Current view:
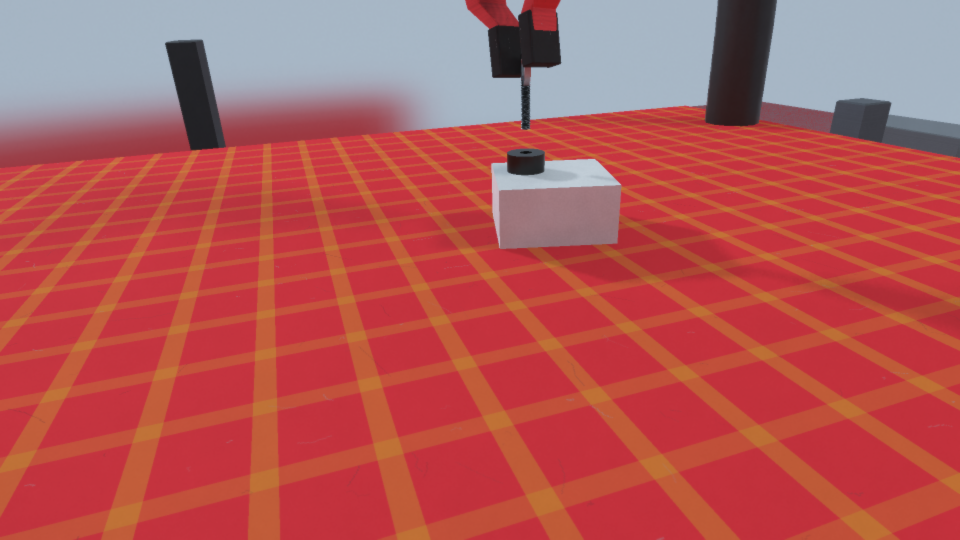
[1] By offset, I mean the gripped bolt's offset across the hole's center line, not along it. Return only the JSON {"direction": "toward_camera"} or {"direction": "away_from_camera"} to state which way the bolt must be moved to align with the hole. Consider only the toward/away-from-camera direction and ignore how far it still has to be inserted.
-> {"direction": "toward_camera"}

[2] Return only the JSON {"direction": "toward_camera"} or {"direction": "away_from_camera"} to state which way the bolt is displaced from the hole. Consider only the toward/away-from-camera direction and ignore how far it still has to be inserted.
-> {"direction": "away_from_camera"}
